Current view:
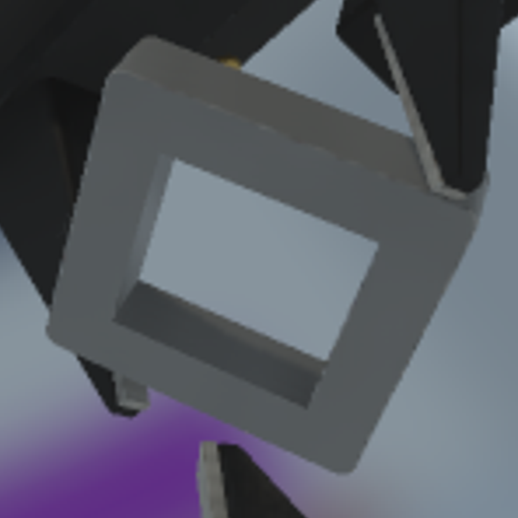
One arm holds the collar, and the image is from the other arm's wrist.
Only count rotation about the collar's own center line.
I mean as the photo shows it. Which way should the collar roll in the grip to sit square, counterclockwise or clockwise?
Clockwise
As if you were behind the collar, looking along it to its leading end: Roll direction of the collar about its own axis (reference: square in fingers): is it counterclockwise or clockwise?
Clockwise
